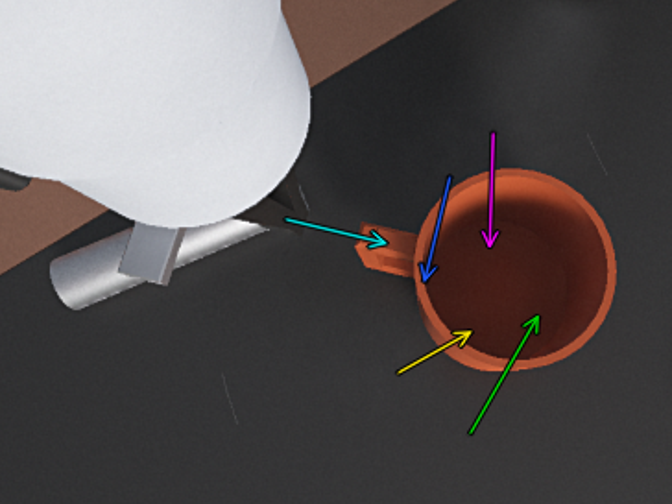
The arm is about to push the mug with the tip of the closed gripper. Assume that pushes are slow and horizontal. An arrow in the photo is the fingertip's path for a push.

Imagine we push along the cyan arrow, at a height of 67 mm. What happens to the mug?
It slides along with almost no turn.
